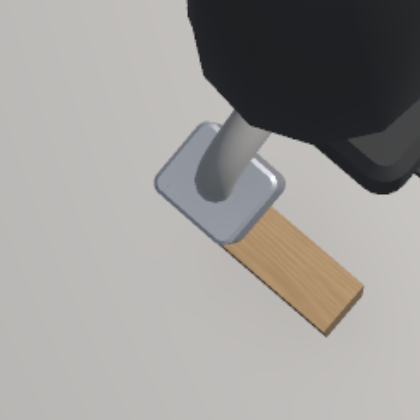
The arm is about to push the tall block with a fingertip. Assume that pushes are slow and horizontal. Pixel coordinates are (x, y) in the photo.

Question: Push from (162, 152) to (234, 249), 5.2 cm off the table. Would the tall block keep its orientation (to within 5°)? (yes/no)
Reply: no

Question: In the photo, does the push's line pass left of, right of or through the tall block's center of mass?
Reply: Left of it

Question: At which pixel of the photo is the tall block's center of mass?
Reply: (282, 260)

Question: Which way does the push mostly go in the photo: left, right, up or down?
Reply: down
